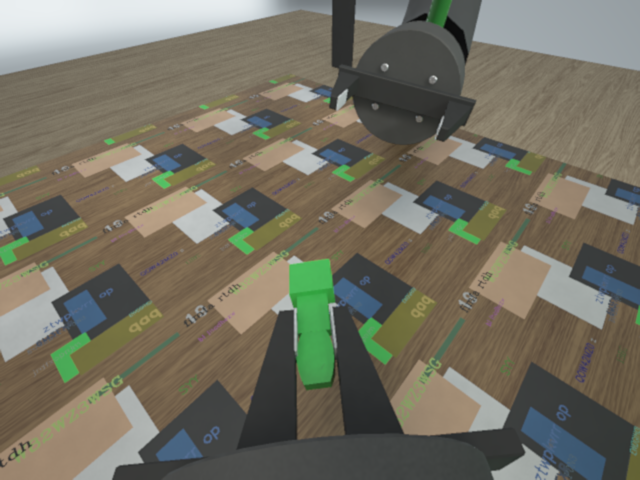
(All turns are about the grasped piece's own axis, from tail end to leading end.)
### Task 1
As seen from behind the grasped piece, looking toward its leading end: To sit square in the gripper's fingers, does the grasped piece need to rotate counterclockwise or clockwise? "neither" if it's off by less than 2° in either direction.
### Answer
clockwise

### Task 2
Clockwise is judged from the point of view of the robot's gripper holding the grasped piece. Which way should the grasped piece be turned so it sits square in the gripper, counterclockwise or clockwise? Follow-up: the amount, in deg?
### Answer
clockwise, 6°
